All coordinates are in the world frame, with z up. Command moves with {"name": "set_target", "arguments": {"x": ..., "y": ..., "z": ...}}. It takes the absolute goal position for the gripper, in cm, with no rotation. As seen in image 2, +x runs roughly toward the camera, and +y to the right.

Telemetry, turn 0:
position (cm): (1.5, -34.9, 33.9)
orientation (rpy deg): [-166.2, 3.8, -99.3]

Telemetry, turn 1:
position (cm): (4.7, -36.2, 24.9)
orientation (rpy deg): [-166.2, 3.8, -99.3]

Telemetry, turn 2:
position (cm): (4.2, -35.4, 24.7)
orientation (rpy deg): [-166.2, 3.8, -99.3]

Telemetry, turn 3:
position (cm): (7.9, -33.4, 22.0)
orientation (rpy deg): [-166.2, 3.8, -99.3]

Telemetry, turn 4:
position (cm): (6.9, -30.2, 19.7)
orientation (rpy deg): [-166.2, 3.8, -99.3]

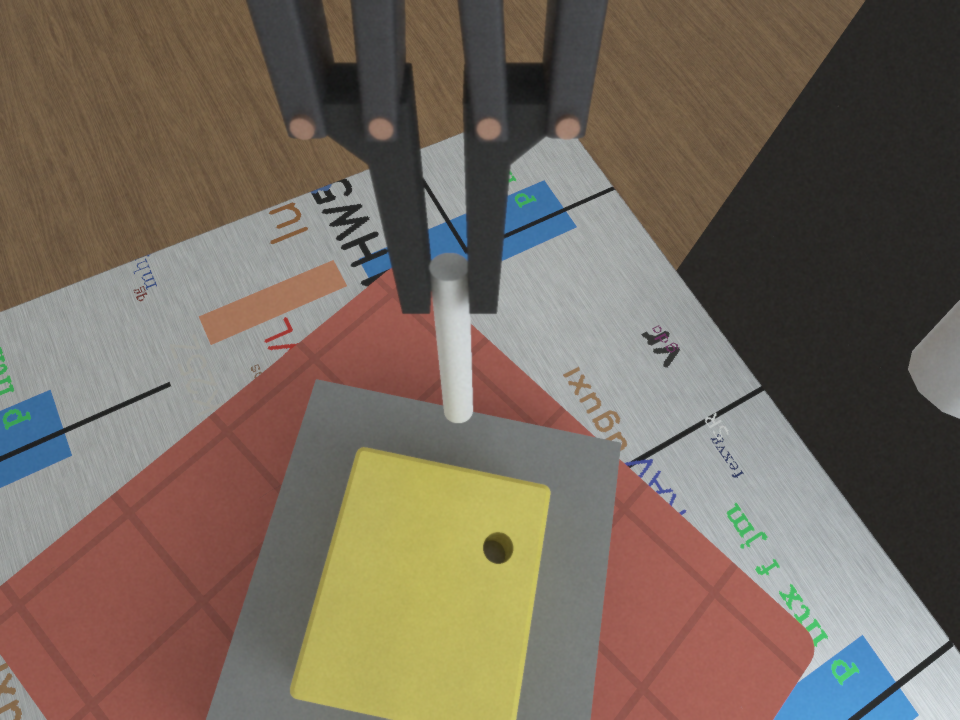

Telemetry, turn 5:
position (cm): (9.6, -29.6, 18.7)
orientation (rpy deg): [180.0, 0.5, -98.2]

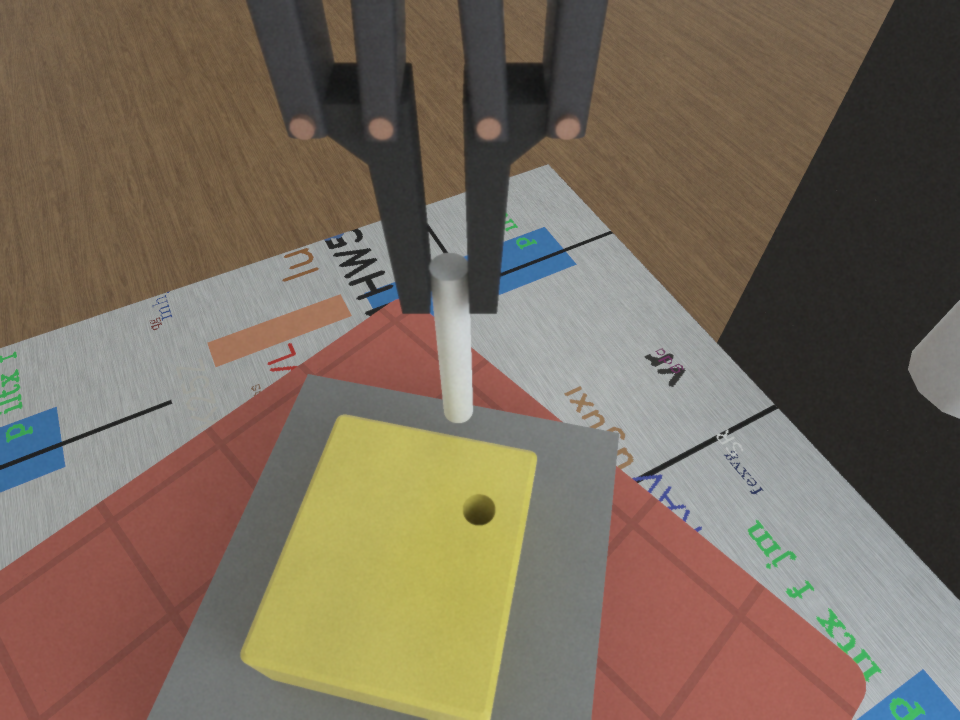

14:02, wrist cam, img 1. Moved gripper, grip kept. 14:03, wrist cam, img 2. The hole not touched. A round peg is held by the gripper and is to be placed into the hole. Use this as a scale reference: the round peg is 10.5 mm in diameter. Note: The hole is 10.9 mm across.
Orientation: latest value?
[180.0, 0.5, -98.2]
